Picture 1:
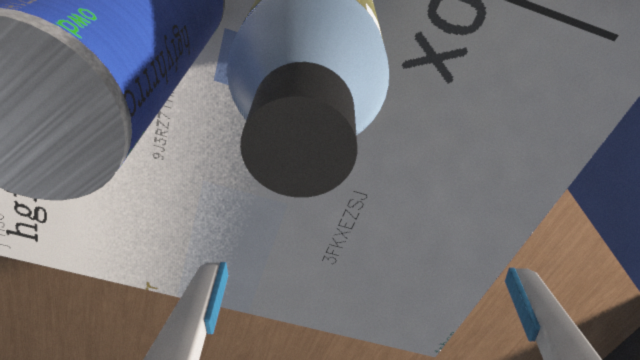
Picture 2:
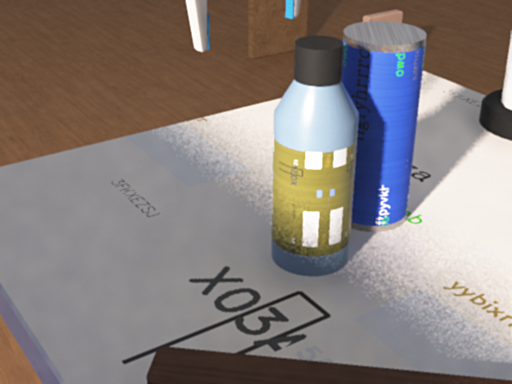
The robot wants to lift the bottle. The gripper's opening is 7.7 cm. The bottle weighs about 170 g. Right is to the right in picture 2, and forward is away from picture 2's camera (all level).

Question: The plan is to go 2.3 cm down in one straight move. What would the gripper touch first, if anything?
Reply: Nothing
